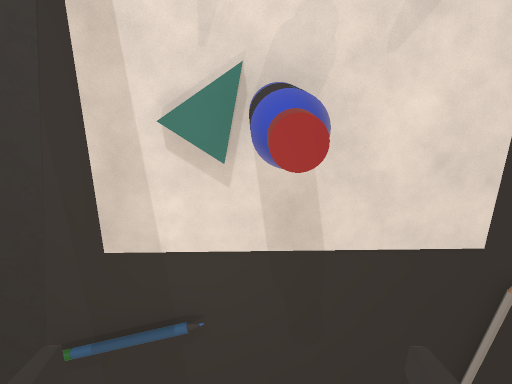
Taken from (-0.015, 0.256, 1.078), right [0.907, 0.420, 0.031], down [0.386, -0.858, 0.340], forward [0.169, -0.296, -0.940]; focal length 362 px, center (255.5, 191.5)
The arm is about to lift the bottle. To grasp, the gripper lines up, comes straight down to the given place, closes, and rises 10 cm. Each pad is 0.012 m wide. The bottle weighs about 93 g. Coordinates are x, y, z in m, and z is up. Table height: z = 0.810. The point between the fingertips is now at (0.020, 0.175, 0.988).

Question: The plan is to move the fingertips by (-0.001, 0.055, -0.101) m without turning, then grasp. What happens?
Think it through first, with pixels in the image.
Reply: Open fingertips: (180, 134) and (381, 138)
Their height above the table: 0.077 m
Way in: clear.
The fingers overlap it by 0.029 m from their tips.
Width at the pads: 0.039 m
Once gripped, the pads press on it about 30° from head-on.
Weight: about 93 g
Center of mass: (285, 122), 0.002 m horizontally from the middle of where it's gripped
The pads can hold that.
Answer: It's held firmly, and lifts cleanly.
